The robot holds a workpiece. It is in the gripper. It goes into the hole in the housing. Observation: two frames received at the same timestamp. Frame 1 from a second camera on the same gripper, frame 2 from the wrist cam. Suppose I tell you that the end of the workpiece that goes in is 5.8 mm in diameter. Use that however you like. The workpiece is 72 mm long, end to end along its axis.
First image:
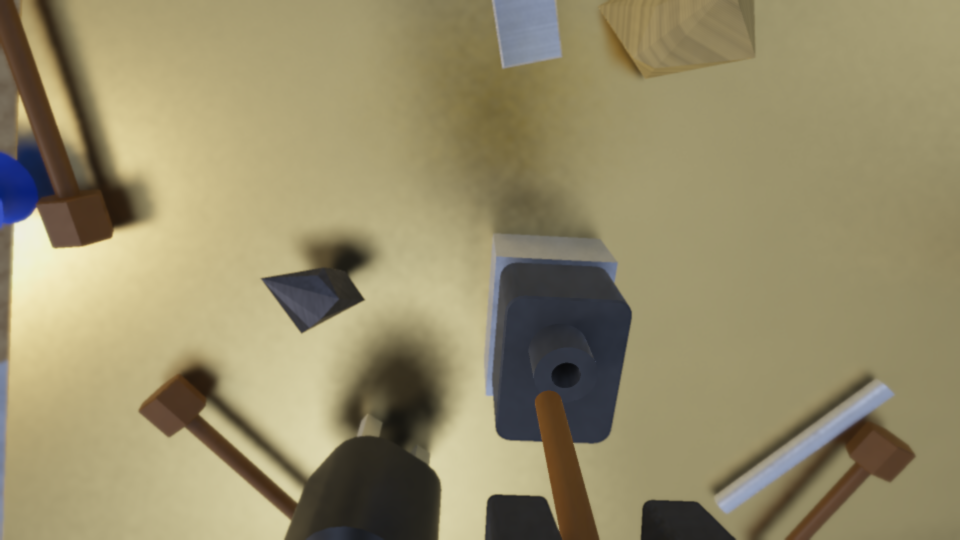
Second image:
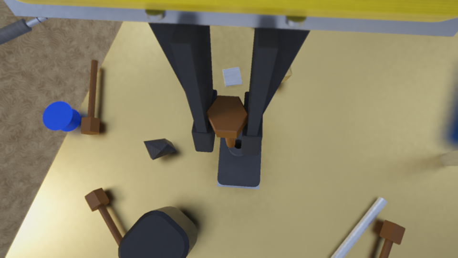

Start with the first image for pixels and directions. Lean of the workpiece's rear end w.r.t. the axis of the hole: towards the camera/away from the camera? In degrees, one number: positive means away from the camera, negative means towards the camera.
0

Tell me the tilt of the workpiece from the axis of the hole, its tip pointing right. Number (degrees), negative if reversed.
0

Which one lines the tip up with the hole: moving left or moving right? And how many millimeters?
Right, 5.3 mm

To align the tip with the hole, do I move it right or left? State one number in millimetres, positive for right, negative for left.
5.3
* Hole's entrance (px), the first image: (566, 375)
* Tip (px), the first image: (548, 402)
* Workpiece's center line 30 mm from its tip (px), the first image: (574, 512)
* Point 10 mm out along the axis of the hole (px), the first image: (574, 401)
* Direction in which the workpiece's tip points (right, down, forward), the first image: [-0.02, -0.37, 0.93]
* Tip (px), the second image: (230, 143)
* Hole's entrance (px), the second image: (238, 144)
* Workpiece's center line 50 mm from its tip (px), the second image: (228, 126)
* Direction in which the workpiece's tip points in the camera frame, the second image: [0.03, 0.22, 0.98]
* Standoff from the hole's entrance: 8.5 mm
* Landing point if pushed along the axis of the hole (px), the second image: (231, 145)
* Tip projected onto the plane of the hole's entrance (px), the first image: (543, 379)
